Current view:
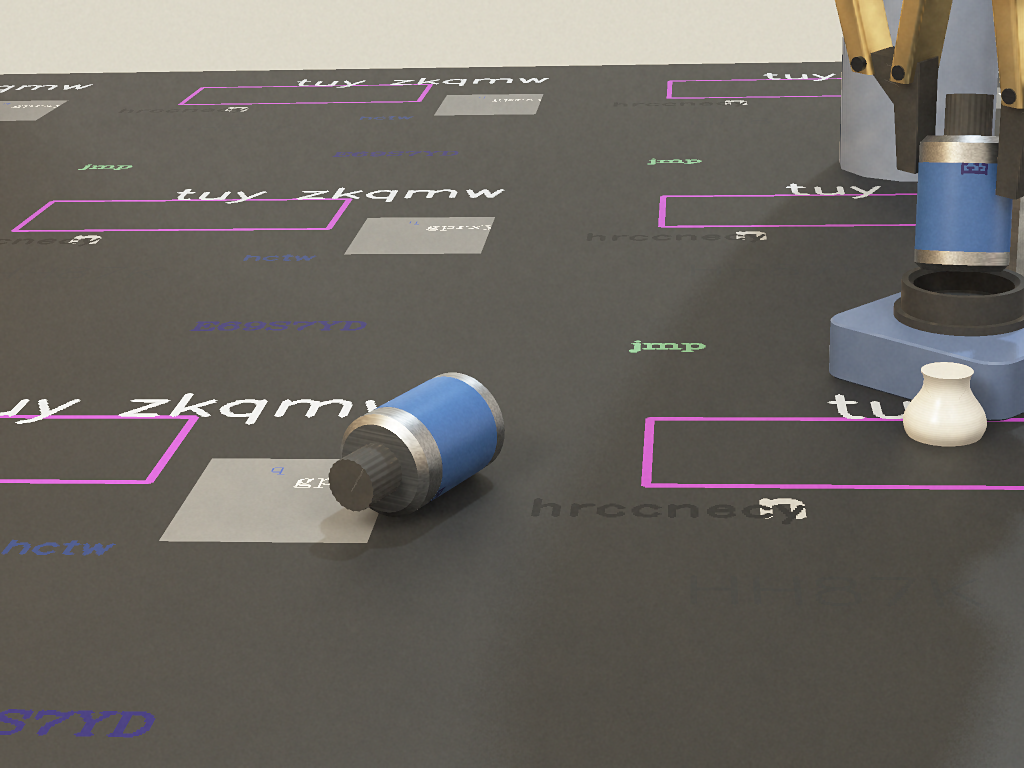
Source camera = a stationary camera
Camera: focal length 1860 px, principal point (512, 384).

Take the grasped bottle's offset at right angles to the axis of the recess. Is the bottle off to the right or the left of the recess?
It's off to the left.
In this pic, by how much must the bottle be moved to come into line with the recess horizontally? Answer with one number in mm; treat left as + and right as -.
-1 mm
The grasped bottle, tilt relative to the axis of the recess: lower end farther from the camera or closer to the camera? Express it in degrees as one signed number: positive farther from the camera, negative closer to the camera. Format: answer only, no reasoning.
-13.6
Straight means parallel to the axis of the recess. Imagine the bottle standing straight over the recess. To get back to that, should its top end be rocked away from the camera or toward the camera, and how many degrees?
Toward the camera, 13.6 degrees.
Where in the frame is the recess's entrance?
(964, 279)
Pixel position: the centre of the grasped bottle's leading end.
(961, 270)
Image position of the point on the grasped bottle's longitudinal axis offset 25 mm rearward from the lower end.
(965, 184)
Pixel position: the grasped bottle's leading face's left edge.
(920, 268)
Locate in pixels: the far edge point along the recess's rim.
(964, 266)
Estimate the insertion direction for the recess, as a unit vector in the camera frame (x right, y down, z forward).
[0.03, 0.94, 0.33]
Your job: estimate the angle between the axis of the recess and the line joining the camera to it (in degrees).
73.7
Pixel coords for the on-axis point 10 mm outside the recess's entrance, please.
(965, 246)
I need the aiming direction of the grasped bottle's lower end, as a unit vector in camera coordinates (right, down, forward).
[-0.02, 0.99, 0.11]
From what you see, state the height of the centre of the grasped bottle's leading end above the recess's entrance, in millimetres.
3
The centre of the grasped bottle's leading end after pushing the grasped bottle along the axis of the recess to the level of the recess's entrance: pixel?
(960, 279)
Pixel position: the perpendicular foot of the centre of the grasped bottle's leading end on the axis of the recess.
(964, 270)
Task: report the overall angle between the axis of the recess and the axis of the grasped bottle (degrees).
13.6
